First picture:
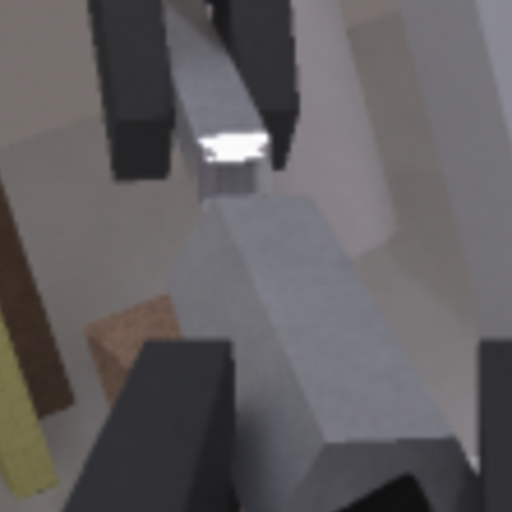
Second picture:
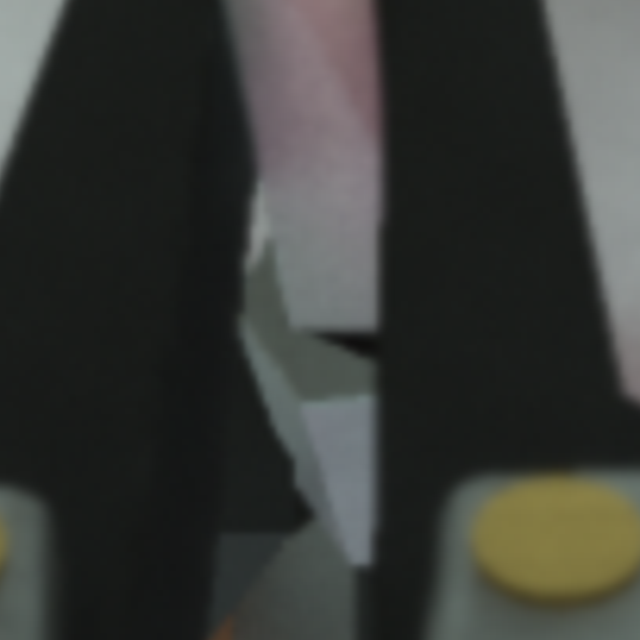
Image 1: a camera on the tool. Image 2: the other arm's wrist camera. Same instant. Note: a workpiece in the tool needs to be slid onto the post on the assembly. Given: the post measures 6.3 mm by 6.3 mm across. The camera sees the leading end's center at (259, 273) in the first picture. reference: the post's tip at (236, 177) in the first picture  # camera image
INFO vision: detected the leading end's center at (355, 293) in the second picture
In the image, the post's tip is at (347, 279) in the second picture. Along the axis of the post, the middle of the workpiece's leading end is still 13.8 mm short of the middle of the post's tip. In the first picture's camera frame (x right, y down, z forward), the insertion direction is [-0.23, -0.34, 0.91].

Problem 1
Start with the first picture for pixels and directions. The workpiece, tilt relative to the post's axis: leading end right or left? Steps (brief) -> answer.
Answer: Leading end at (259, 273)
30 mm back along its center line: (335, 437)
If it were straight, that would be at (323, 440)
The difference has a component of 12.7 px right
At about 15.63 px/mm, that's 12.7 / 15.63 = 0.8 mm
Its tail end leans asin(0.8 / 30) = 2° that way, so its leading end points left
So: Left

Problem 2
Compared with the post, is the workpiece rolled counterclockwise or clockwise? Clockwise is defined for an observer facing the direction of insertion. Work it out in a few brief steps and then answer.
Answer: Across its leading end, its midline runs from (186, 313) to (332, 233)
Matched to the post, that would run from (176, 281) to (340, 265)
So it's rolled about 26° counterclockwise
So: Counterclockwise

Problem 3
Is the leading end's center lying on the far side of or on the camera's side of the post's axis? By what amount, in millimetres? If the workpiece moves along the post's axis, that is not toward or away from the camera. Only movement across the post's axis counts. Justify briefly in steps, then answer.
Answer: The first picture: leading end at (259, 273), post at (236, 177)
The second picture: leading end at (355, 293), post at (347, 279)
Let g be the gap along the axis, d the offset away from the first picture's camera, and s the offset to the right in the first picture
s ≈ -1.1 mm
In the first picture it looks 7.7 mm out along the axis: 0.33 g + 0.94 d + 0.01 s = 7.7
In the second picture it looks 0.9 mm out along the axis: 0.3 g - 0.86 d + 0.4 s = 0.9
Solving: g = 13.9 mm, d = 3.3 mm
So: Far side, 3.3 mm
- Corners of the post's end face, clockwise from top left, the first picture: (204, 150), (265, 146), (267, 203), (207, 208)
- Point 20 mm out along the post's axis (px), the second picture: (361, 378)
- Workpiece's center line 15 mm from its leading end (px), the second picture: (370, 362)
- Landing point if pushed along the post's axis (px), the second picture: (346, 218)
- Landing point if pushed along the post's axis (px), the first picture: (237, 215)
